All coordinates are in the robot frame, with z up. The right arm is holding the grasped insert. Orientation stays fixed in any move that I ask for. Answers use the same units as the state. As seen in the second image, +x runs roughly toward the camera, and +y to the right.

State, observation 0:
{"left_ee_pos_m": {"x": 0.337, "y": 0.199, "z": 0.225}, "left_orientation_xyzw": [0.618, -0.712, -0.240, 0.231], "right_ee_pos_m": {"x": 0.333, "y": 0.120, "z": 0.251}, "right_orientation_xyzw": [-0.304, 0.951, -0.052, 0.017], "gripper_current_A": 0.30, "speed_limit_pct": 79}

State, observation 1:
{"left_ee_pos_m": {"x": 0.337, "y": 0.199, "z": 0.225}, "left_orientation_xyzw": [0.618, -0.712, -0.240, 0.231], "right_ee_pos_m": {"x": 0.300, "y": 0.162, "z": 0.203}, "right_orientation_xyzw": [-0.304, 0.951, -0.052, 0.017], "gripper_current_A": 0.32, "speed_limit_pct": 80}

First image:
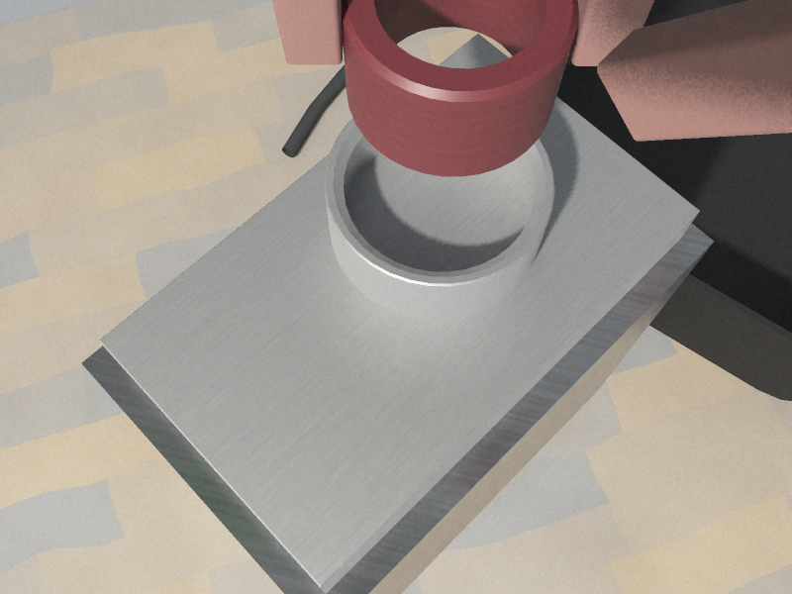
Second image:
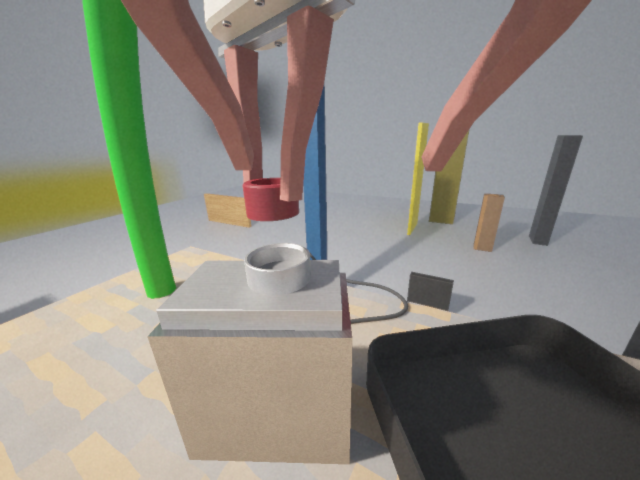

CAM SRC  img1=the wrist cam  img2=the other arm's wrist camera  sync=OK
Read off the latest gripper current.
0.32 A

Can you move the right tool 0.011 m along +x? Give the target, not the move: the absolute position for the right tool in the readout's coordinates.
{"x": 0.311, "y": 0.162, "z": 0.203}

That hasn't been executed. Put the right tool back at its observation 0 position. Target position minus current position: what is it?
{"x": 0.033, "y": -0.042, "z": 0.048}
